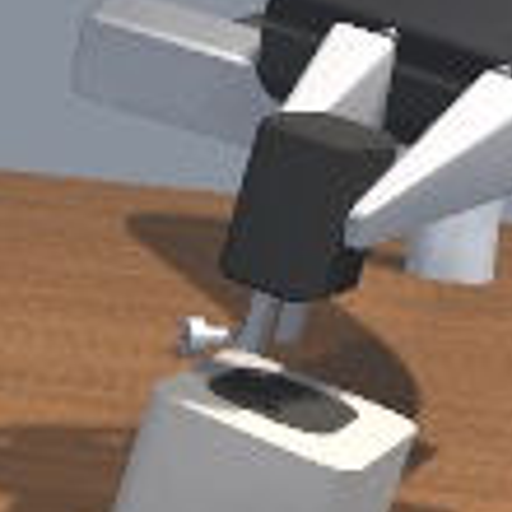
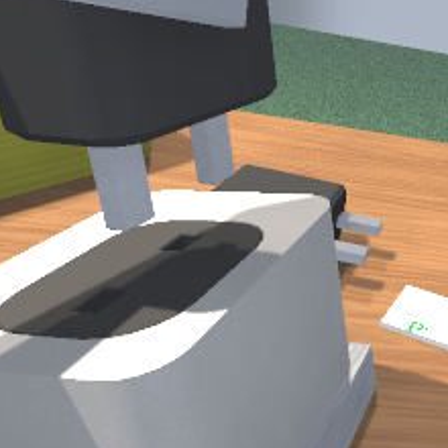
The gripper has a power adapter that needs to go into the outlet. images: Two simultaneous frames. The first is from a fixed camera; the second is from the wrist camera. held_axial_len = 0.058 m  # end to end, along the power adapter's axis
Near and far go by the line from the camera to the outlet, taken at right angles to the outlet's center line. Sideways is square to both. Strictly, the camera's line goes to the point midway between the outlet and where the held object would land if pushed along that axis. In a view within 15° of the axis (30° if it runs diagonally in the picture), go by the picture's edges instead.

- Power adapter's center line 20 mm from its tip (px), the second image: (159, 94)
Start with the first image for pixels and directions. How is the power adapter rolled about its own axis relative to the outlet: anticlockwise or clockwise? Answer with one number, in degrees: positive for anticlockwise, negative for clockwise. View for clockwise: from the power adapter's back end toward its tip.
-5
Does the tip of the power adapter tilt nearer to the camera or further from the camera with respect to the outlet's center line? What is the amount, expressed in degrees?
1 degree nearer
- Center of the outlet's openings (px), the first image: (283, 399)
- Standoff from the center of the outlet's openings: 12.4 mm
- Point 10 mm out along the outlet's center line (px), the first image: (295, 362)
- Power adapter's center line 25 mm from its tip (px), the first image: (296, 251)
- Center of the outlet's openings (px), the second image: (145, 267)
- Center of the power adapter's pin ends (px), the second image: (178, 200)
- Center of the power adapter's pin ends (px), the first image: (268, 345)
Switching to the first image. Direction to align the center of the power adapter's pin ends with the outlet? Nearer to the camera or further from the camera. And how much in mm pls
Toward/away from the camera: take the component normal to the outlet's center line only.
2.3 mm further
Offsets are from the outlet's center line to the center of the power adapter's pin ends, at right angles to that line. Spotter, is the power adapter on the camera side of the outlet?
Yes
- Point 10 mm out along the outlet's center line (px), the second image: (132, 219)
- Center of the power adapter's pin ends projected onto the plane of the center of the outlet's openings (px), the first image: (253, 391)
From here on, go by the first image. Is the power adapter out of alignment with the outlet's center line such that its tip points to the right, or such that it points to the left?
Right
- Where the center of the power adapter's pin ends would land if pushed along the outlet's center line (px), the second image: (191, 259)
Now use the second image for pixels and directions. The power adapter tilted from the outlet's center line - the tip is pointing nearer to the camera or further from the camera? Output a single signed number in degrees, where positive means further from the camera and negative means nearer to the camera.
1
